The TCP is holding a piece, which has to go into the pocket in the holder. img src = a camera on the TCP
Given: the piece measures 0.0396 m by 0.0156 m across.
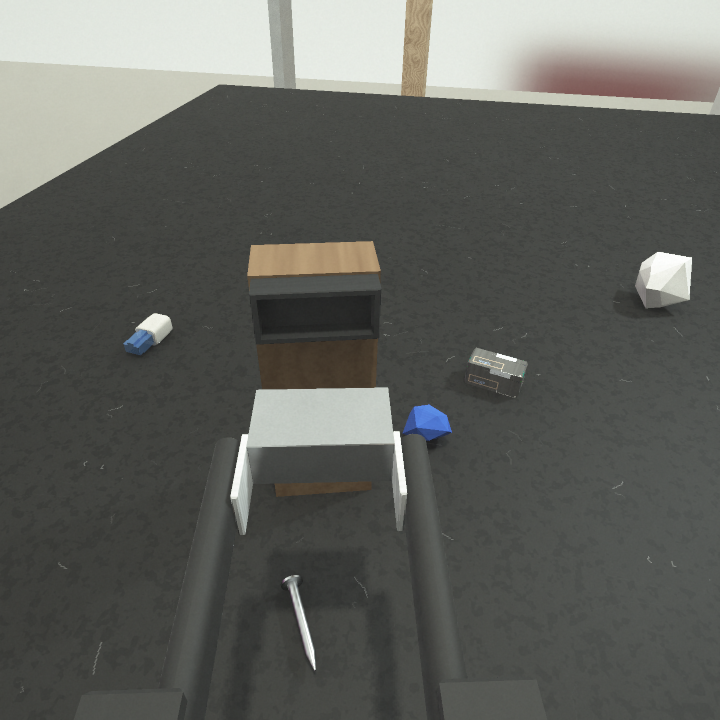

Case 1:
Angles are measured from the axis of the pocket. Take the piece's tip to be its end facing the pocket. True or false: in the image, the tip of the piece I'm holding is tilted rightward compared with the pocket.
True
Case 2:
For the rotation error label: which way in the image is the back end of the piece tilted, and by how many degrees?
Left, 4°
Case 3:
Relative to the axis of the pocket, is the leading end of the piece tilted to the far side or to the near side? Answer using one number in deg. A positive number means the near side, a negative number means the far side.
-1
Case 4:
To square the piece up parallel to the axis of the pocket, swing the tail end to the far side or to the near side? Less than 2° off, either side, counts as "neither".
neither
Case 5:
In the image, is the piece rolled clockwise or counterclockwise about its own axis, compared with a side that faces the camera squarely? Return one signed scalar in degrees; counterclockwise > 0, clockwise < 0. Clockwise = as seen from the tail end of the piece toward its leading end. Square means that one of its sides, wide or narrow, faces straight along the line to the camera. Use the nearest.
+3
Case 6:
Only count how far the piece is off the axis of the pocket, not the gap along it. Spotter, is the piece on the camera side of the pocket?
No
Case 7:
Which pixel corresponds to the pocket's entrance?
(317, 317)
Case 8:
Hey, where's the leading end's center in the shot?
(323, 407)
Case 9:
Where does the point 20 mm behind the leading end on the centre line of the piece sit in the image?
(322, 455)
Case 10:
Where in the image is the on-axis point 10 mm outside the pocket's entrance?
(318, 334)
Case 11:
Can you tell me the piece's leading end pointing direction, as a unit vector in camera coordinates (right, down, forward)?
[-0.03, -0.62, 0.79]
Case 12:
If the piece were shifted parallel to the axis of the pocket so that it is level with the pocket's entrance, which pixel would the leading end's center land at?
(318, 333)
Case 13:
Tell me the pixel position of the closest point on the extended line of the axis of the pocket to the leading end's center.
(322, 390)
